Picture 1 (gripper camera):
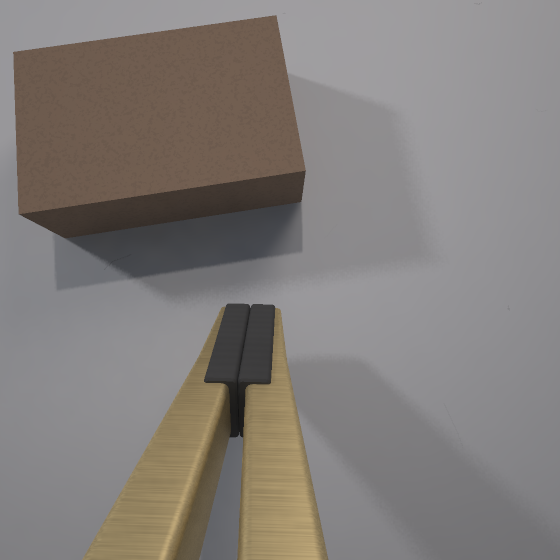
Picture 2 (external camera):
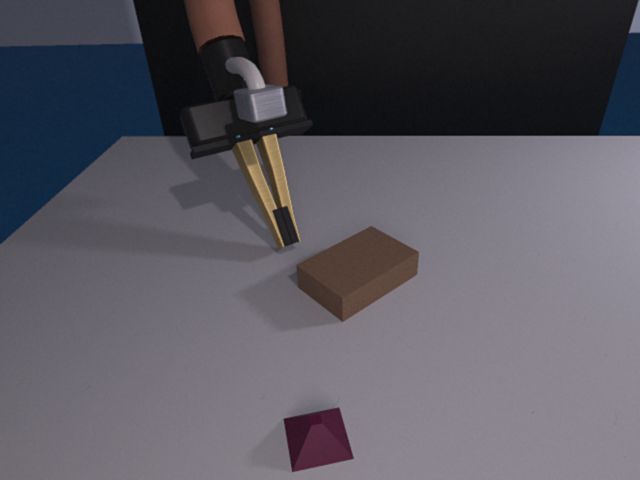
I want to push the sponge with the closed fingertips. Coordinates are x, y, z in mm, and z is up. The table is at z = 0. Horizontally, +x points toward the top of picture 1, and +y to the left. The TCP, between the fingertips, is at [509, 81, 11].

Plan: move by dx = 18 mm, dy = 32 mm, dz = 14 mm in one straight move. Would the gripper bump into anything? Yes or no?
No

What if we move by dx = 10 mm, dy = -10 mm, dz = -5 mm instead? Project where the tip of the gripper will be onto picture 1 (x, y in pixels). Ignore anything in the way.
[280, 300]

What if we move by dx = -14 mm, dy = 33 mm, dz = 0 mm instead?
[148, 370]

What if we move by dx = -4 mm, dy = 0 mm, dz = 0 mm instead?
[250, 340]
